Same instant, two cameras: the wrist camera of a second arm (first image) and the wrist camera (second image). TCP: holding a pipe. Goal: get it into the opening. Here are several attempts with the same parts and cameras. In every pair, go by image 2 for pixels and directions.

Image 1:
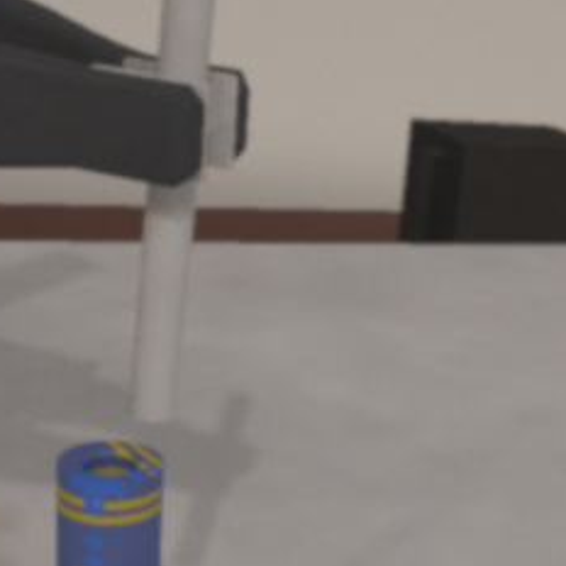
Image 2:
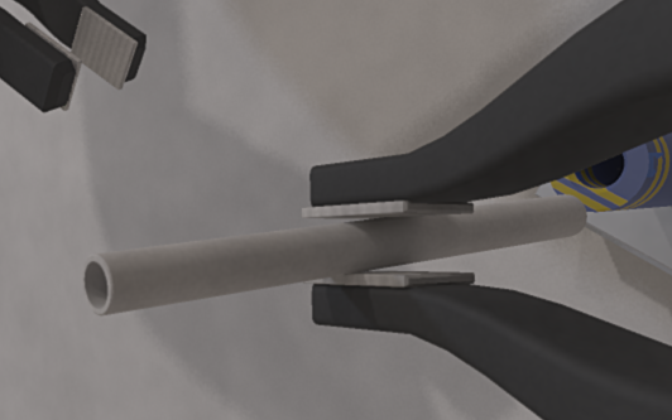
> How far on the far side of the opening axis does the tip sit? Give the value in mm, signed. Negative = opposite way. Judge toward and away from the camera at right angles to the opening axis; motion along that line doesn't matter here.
2.3

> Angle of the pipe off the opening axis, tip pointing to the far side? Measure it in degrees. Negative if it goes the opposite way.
-2

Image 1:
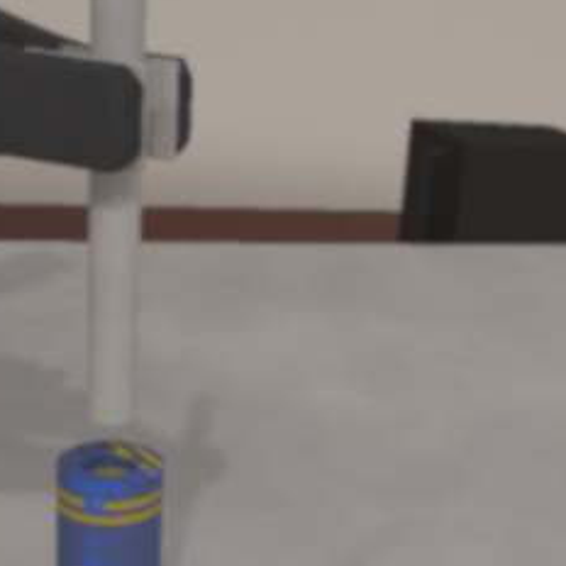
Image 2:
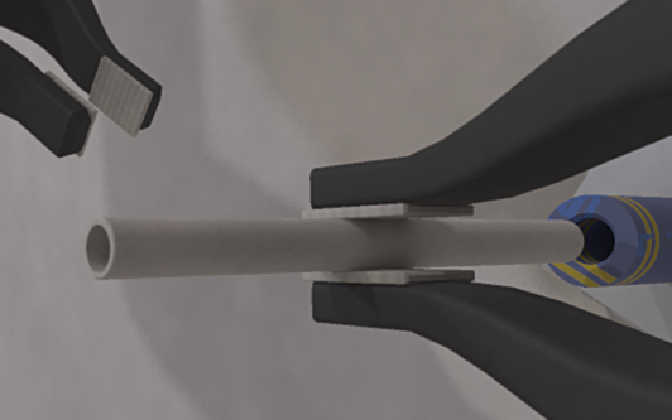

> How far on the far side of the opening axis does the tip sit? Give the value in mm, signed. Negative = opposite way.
0.0

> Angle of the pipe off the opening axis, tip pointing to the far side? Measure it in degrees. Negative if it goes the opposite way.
0

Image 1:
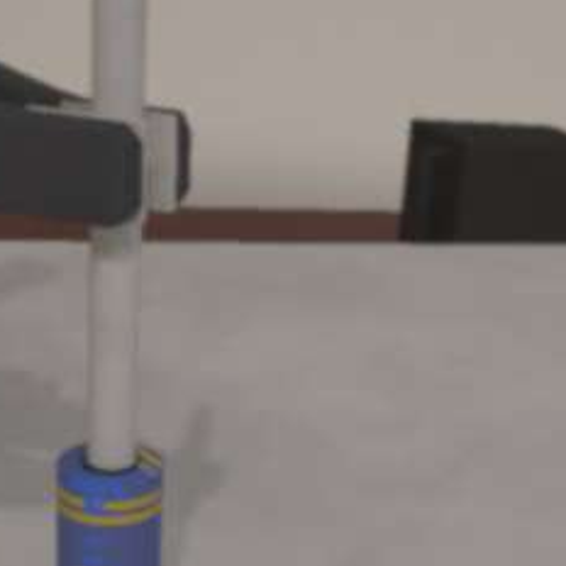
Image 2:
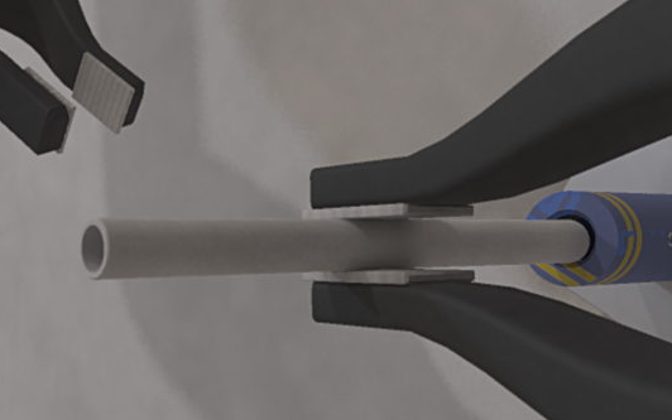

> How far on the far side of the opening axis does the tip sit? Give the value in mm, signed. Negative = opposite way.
-0.1

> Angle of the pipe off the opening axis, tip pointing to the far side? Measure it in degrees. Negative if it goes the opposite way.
0

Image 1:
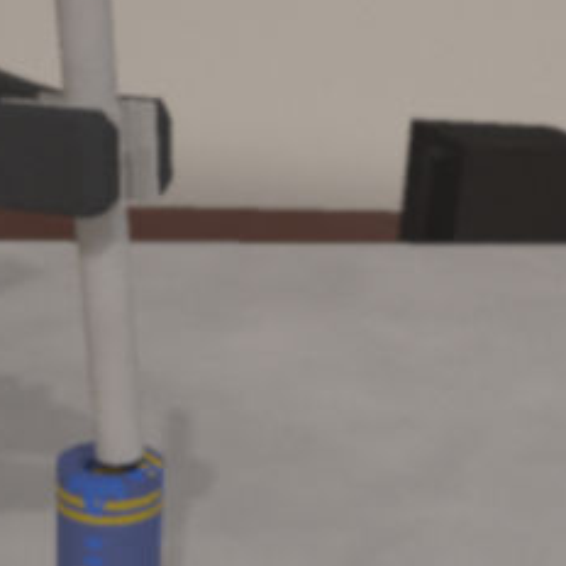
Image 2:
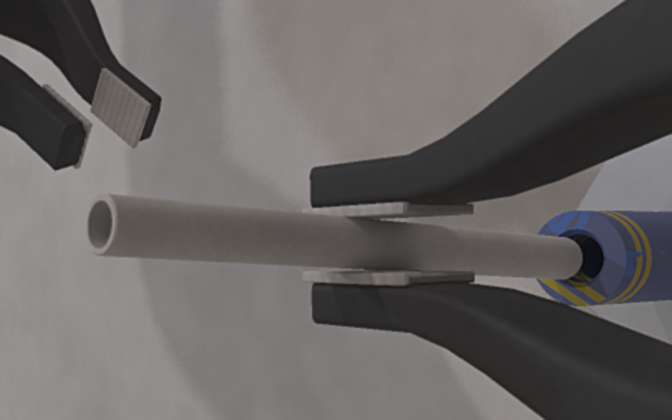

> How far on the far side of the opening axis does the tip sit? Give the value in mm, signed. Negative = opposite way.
1.6

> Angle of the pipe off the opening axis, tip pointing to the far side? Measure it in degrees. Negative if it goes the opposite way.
4

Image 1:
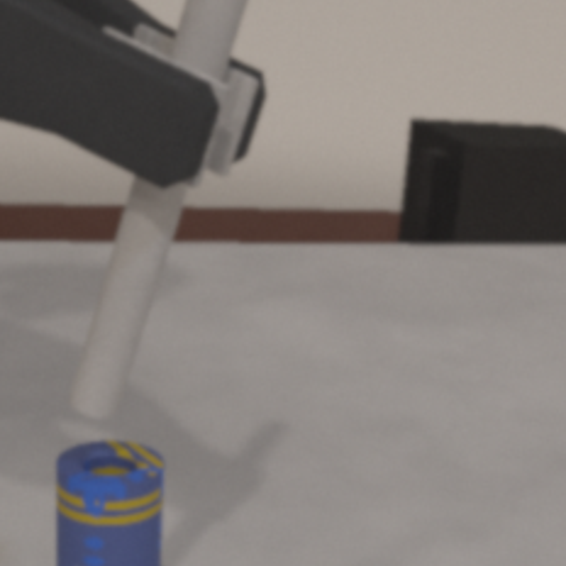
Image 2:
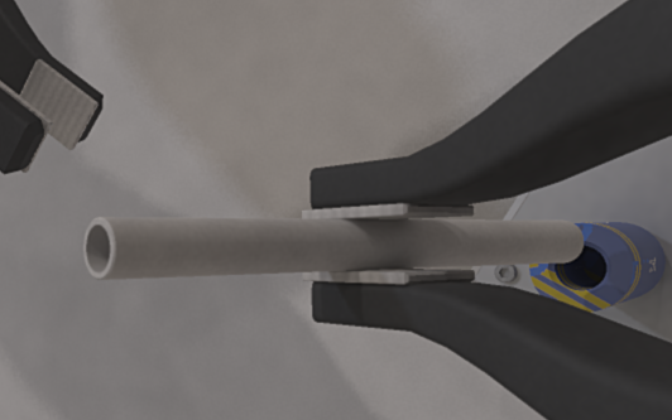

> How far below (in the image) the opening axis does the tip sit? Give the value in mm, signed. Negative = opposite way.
-5.0

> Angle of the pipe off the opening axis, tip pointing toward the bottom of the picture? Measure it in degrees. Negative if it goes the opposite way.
0
